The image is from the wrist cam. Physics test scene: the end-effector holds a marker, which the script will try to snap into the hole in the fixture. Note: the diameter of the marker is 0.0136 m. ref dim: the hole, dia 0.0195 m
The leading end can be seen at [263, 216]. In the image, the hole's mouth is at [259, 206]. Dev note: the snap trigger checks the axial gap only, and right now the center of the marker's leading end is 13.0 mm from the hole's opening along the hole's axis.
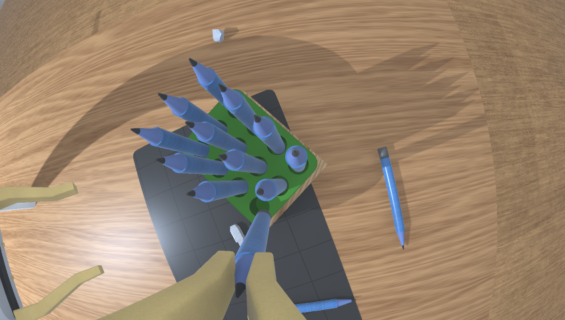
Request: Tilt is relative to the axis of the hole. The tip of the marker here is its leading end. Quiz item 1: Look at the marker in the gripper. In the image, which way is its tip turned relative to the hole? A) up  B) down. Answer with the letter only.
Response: A

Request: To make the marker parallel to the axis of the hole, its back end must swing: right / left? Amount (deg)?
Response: left, 5 deg

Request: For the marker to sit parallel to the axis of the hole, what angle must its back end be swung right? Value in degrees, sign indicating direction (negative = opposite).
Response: -5

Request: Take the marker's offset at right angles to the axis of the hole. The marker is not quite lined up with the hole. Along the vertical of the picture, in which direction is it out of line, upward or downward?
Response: Downward

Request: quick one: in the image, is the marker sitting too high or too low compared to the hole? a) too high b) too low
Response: b

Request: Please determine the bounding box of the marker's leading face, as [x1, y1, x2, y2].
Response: [257, 210, 270, 222]

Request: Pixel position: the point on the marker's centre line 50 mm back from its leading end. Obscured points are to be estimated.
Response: [259, 229]

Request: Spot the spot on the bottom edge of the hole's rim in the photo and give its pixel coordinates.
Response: [259, 216]

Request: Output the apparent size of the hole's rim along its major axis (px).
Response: 20 px

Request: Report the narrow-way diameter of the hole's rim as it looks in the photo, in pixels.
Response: 20 px

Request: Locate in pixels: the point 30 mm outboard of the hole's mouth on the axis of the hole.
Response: [253, 210]

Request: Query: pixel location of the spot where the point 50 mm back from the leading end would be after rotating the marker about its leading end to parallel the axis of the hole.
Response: [253, 226]

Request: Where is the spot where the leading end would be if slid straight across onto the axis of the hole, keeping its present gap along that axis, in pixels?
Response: [257, 208]
